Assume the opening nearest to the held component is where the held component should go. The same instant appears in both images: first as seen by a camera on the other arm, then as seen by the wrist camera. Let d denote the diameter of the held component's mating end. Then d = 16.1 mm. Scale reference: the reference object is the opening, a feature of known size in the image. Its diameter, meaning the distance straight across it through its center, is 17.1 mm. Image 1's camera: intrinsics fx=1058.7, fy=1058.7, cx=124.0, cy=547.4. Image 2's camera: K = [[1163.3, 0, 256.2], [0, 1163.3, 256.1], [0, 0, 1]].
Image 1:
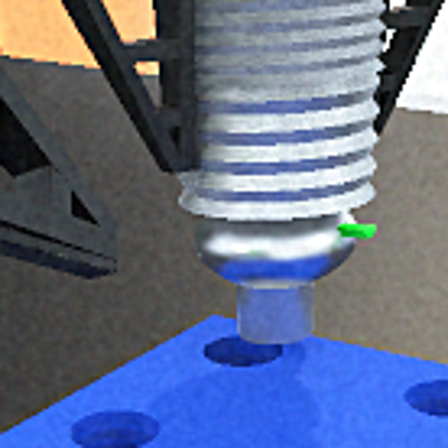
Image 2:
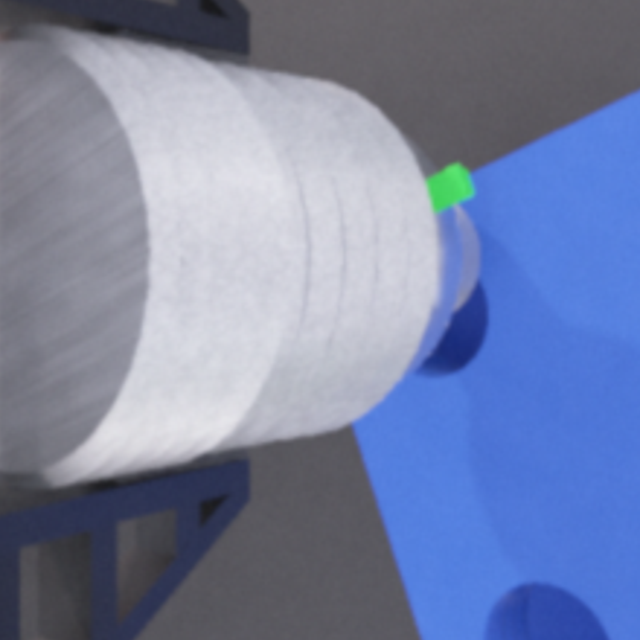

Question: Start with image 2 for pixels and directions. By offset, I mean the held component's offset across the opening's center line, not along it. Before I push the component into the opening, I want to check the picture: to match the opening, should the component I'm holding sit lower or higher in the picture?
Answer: lower

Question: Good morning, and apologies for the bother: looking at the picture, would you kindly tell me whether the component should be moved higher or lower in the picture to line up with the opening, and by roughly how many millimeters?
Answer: Lower, by 7 mm

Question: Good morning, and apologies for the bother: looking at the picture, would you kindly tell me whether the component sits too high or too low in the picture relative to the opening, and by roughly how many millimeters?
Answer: Too high, by 7 mm

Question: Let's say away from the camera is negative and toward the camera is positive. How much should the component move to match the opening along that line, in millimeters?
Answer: -2 mm

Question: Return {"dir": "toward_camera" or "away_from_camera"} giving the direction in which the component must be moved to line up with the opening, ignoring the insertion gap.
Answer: {"dir": "away_from_camera"}

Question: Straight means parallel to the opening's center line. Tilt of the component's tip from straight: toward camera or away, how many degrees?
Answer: Toward, 3°

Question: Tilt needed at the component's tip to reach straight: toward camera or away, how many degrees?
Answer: Away, 3°
